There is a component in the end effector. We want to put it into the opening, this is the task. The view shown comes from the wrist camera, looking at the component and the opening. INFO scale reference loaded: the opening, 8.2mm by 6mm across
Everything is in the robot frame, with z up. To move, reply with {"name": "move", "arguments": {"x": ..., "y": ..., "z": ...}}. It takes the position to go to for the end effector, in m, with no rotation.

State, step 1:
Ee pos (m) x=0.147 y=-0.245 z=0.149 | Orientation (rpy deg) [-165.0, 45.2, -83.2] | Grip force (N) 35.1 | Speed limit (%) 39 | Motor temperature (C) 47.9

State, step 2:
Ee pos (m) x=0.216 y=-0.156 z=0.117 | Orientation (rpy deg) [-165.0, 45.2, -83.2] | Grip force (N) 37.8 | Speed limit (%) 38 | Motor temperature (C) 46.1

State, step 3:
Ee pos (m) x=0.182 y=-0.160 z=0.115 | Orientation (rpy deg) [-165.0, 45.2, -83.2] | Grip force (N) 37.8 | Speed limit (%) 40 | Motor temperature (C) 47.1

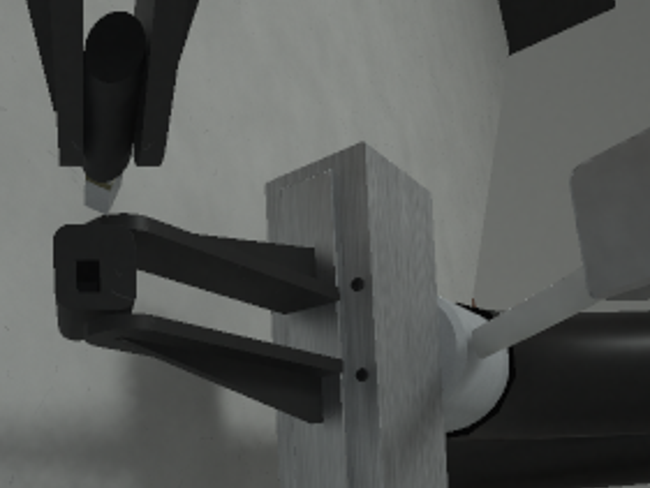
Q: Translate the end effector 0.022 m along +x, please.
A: {"name": "move", "arguments": {"x": 0.204, "y": -0.160, "z": 0.115}}

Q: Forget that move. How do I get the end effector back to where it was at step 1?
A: {"name": "move", "arguments": {"x": 0.147, "y": -0.245, "z": 0.149}}
